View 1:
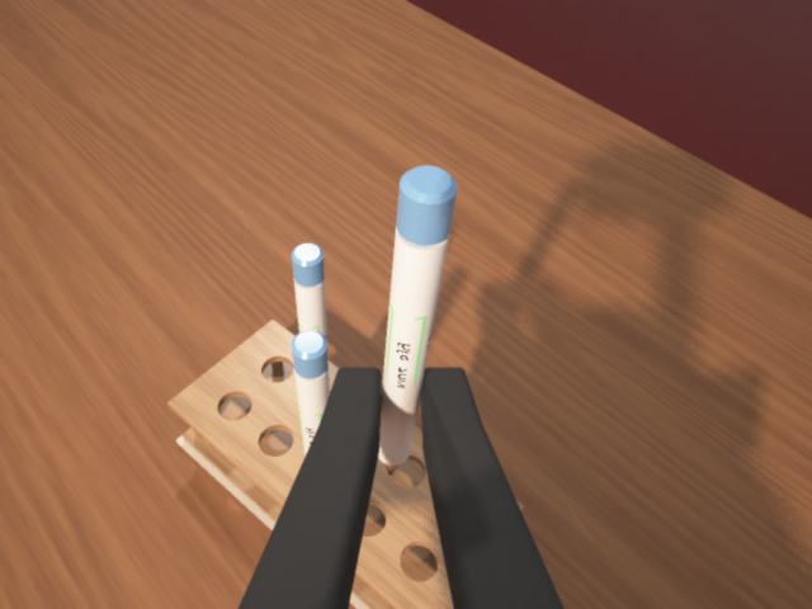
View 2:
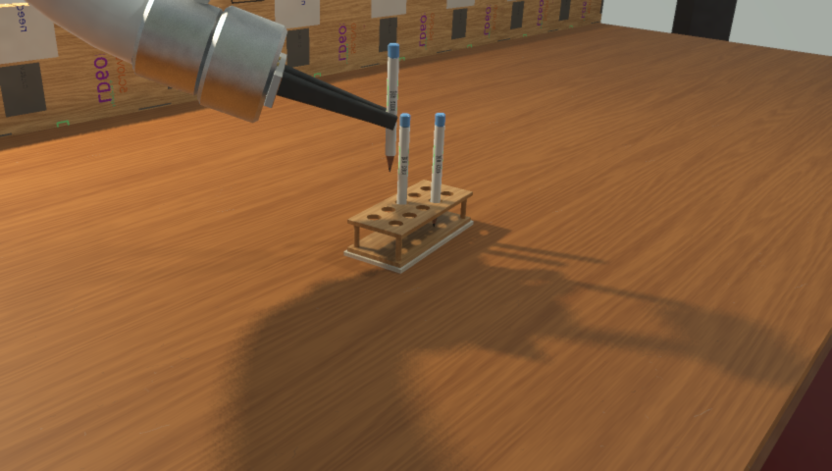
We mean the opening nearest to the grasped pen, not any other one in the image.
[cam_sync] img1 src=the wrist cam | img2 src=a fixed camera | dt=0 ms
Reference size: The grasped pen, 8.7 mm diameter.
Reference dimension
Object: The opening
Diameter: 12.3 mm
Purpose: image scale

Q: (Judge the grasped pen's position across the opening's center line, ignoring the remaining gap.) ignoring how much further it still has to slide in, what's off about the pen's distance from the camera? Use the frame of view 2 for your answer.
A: it's too close

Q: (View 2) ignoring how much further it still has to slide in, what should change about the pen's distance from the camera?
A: make it farther
